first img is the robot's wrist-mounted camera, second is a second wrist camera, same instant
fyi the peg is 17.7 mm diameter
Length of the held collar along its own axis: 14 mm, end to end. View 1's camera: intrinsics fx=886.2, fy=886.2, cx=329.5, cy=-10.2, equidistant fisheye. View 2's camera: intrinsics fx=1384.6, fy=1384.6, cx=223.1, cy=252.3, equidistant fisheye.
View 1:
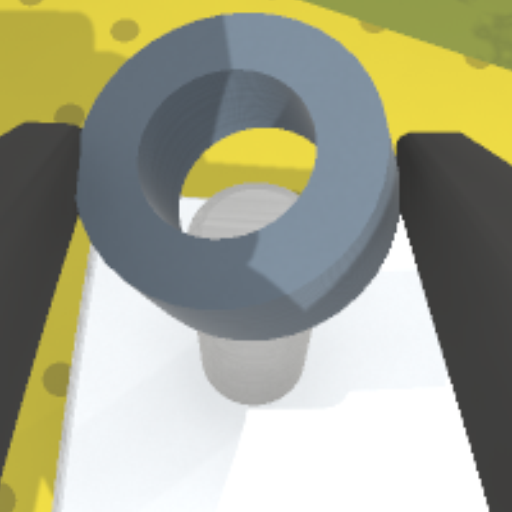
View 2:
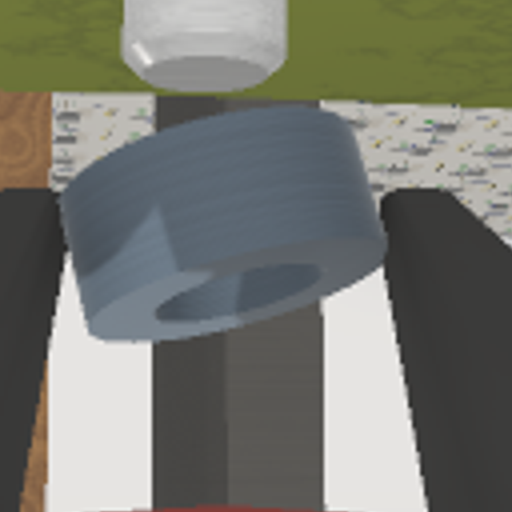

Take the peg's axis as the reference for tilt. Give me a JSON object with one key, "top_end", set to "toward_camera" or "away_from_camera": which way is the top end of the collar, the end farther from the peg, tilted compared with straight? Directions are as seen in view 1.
{"top_end": "toward_camera"}
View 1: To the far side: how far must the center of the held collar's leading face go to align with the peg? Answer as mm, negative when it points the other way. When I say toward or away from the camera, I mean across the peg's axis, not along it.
0.2
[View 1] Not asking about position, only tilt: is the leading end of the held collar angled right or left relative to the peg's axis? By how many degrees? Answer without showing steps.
14 degrees right
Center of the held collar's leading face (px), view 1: (257, 201)
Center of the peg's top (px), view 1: (257, 238)
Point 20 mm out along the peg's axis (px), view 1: (260, 157)
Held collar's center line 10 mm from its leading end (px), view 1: (234, 166)
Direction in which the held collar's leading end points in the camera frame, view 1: [0.16, 0.56, 0.81]
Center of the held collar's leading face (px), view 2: (206, 170)
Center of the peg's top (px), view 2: (204, 75)
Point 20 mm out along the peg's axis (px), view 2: (204, 258)
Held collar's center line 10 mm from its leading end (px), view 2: (230, 258)
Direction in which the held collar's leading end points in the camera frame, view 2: [-0.25, -0.93, 0.25]
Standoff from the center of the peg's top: 10.6 mm
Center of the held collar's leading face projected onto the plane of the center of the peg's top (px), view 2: (206, 74)
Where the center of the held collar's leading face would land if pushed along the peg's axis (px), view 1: (255, 239)
